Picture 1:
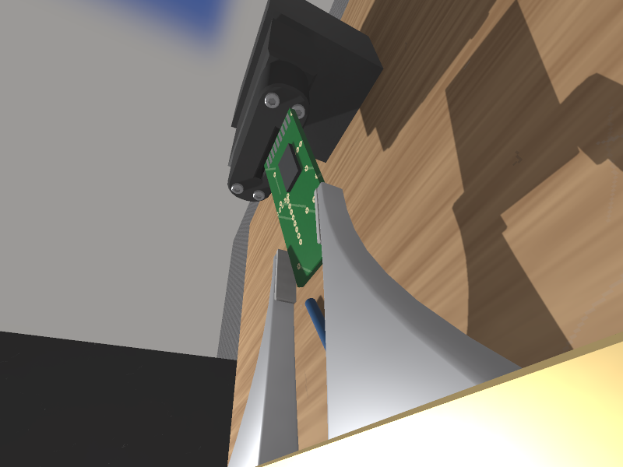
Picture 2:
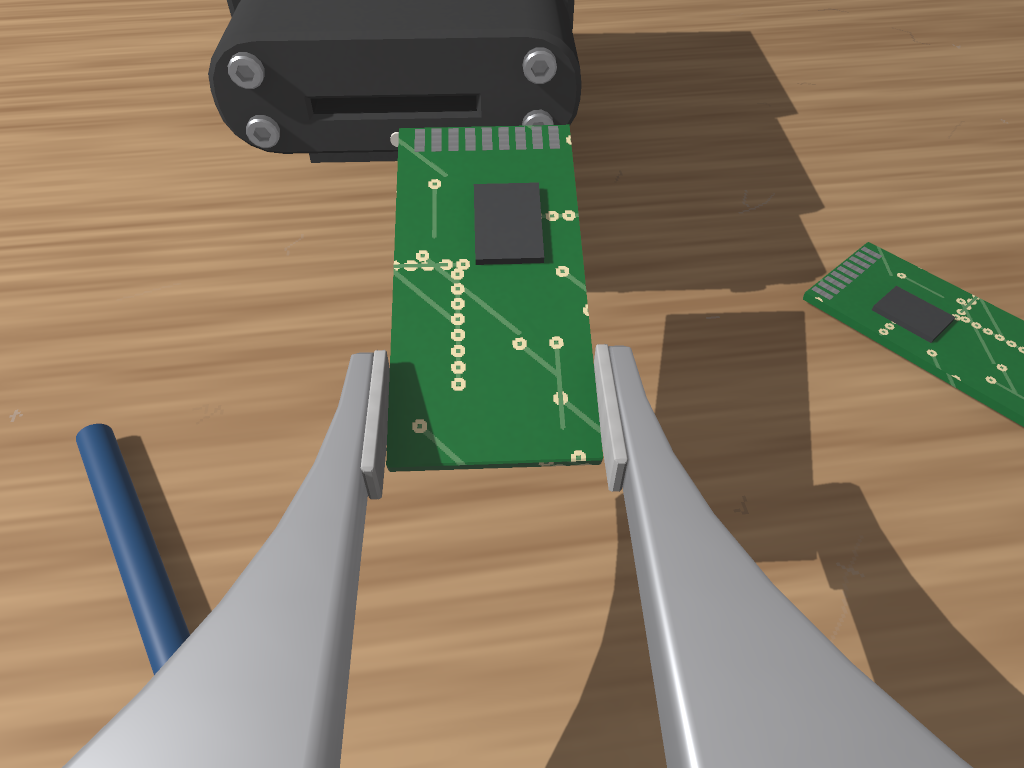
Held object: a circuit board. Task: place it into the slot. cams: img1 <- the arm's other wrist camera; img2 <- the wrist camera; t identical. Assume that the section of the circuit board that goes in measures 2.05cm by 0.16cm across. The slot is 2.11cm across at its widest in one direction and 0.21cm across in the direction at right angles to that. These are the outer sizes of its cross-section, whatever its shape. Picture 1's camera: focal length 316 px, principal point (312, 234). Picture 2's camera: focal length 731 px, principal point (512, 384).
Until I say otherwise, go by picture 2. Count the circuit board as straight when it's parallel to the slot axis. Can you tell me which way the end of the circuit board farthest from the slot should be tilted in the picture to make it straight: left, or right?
Left

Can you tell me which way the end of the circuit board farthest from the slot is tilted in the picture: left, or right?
Right

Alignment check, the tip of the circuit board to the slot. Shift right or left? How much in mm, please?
11.3 mm left

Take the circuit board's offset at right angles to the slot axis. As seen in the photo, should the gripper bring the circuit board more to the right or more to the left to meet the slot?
It should bring it more to the left.

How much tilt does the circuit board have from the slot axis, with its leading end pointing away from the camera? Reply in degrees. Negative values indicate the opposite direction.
-15

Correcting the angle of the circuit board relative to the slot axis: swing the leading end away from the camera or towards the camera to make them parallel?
away

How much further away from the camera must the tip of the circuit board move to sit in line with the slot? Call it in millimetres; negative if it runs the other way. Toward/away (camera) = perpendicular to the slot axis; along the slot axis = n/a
1.9

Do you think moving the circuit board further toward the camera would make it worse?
Yes

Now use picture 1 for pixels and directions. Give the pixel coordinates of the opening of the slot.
(267, 155)

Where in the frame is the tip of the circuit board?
(278, 139)

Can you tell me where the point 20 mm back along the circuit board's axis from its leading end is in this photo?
(294, 187)

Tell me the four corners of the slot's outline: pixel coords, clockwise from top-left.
(276, 128), (282, 130), (260, 179), (254, 178)

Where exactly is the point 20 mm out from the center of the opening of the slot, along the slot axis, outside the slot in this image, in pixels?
(264, 196)

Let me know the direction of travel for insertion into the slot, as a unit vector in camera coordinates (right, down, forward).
[-0.04, -0.75, 0.66]

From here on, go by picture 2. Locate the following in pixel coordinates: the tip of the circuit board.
(484, 130)

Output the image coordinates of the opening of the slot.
(394, 107)

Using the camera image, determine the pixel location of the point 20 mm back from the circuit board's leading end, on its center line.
(488, 265)

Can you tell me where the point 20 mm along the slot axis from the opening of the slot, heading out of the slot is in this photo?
(381, 198)

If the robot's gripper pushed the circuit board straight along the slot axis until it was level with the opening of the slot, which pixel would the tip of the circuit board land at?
(483, 101)

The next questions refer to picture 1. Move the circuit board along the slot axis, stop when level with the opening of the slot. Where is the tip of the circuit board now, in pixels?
(278, 126)
